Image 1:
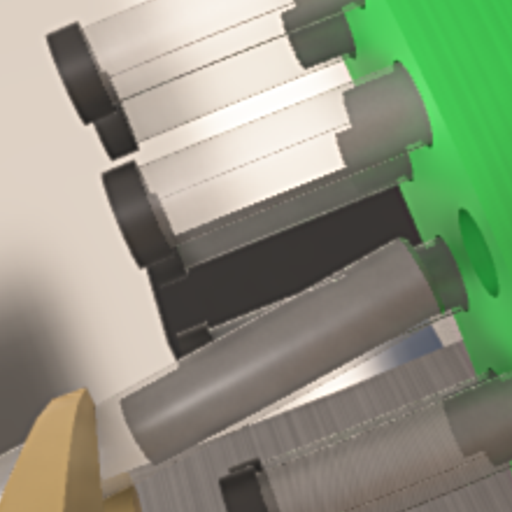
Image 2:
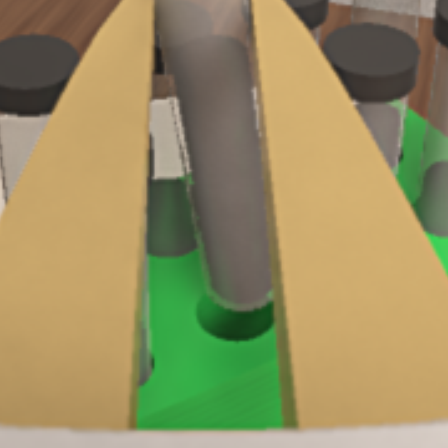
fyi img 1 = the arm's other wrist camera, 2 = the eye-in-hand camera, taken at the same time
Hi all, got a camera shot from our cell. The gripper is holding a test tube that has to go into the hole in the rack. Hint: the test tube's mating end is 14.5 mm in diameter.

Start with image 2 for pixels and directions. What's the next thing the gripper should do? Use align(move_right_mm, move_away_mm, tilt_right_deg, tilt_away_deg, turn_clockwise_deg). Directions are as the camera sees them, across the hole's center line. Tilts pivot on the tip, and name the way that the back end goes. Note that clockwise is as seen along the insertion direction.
align(-1.4, 2.6, 8, 1, 0)

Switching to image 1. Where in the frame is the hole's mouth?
(478, 252)

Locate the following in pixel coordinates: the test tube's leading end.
(424, 275)

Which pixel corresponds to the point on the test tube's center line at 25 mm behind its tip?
(288, 351)

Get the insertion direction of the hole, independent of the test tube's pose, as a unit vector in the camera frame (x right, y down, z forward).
[0.92, -0.37, -0.15]

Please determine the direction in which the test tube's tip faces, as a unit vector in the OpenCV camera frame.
[0.85, -0.48, -0.19]

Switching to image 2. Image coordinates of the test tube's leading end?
(244, 285)

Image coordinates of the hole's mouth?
(236, 312)

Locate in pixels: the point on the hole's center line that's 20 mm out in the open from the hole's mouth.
(239, 238)

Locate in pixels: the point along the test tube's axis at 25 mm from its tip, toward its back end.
(229, 186)

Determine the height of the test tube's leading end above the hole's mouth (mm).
10

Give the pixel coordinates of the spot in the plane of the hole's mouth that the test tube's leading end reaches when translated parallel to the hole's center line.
(243, 322)

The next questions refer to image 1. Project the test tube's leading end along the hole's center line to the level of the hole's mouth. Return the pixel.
(482, 251)

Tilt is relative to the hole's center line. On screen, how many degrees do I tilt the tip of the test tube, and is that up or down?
7°, down
